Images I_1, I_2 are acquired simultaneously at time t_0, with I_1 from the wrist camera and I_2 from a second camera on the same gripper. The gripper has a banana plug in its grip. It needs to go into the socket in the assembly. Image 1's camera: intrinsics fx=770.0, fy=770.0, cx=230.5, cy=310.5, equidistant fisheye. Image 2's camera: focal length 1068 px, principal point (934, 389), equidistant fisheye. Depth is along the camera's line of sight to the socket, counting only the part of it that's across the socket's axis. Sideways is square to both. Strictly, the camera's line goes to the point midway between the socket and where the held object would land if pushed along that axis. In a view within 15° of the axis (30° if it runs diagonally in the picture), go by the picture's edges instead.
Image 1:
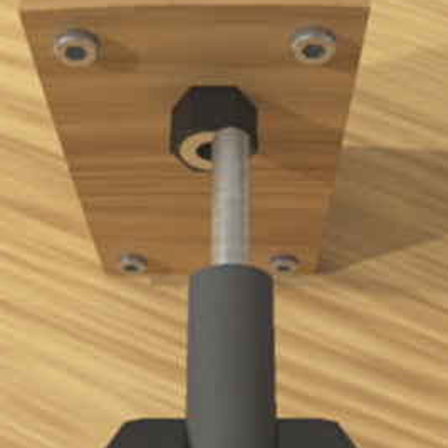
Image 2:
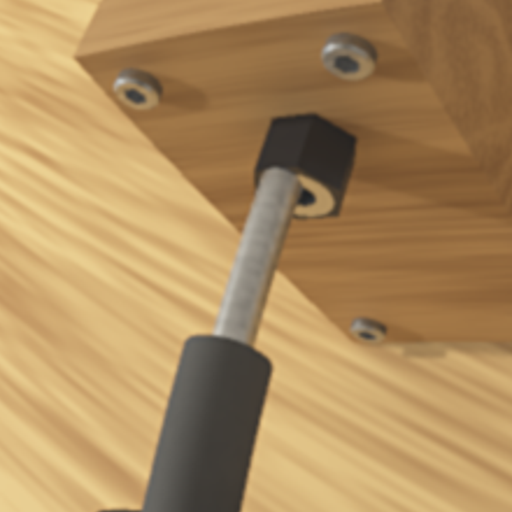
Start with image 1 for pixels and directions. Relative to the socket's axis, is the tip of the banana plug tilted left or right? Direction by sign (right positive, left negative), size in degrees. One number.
-0.1
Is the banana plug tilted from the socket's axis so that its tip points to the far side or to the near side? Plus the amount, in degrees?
1.7° to the far side
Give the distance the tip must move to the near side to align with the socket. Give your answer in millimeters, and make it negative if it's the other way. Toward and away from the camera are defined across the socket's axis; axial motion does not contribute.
-5.1
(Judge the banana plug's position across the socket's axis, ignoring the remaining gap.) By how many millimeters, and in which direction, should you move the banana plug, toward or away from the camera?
5.1 mm away from the camera
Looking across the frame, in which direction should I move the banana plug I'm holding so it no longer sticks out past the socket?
To the left.
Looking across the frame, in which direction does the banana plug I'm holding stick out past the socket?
To the right.
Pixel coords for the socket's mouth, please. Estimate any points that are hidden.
(213, 151)
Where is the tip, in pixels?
(231, 135)
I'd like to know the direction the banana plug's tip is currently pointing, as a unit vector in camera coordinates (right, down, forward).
[0.00, -0.91, 0.41]
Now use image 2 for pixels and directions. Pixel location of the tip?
(284, 176)
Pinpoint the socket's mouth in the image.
(296, 194)
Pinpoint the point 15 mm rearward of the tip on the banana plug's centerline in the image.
(237, 324)
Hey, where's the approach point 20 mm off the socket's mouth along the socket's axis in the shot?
(243, 390)
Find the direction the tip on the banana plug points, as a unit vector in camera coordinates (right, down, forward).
[0.00, -0.91, 0.41]
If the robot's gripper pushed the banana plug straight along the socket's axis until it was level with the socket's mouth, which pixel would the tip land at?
(288, 163)
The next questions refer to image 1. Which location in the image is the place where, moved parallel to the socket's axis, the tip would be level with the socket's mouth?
(231, 125)
